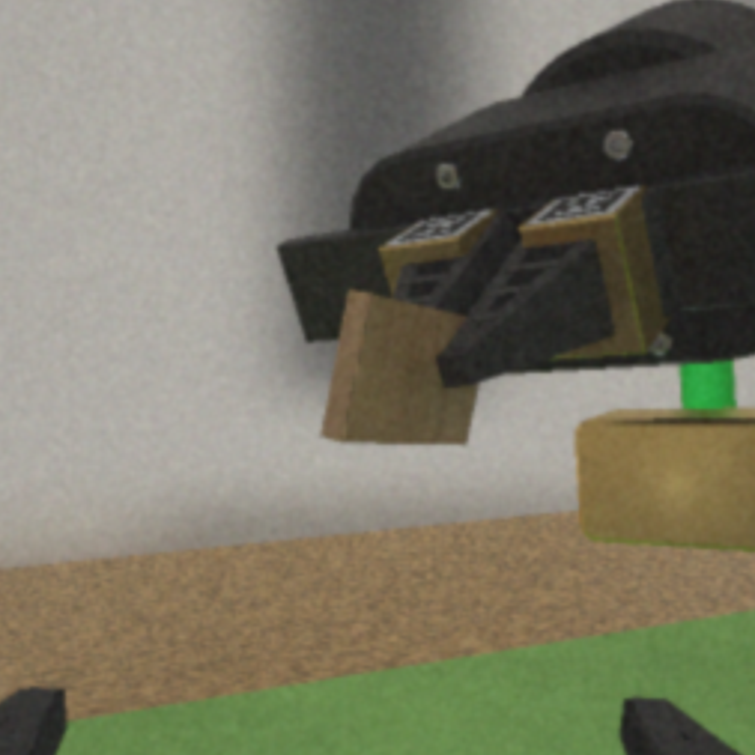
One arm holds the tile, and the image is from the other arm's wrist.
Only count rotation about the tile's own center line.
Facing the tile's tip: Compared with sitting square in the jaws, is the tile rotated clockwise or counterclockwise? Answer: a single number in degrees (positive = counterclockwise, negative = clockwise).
-14
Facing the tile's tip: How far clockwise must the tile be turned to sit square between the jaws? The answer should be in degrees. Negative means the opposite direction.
-14
